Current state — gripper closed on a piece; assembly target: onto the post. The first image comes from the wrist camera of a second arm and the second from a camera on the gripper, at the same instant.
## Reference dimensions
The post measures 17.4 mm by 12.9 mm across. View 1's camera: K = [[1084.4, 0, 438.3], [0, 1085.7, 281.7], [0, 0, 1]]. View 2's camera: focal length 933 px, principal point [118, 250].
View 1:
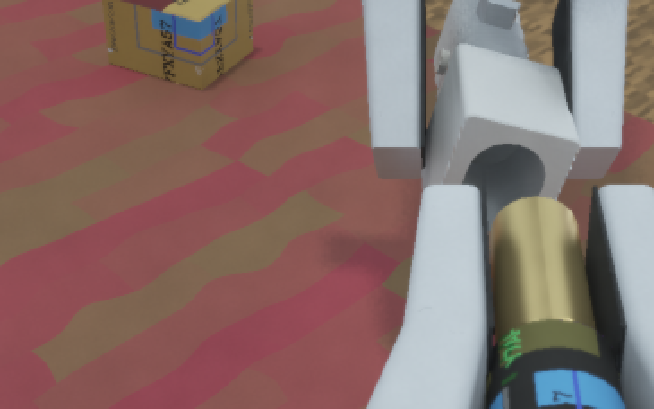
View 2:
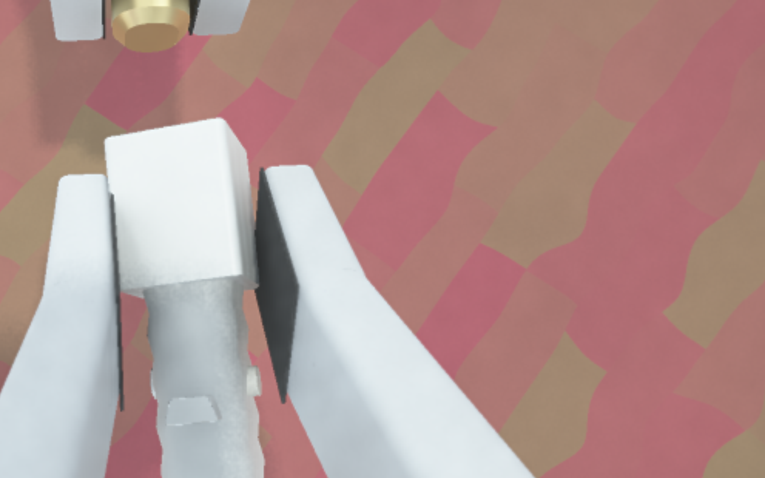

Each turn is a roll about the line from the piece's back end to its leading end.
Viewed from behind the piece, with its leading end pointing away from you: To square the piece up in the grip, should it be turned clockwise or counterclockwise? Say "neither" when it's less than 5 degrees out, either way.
clockwise

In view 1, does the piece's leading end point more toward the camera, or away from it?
toward
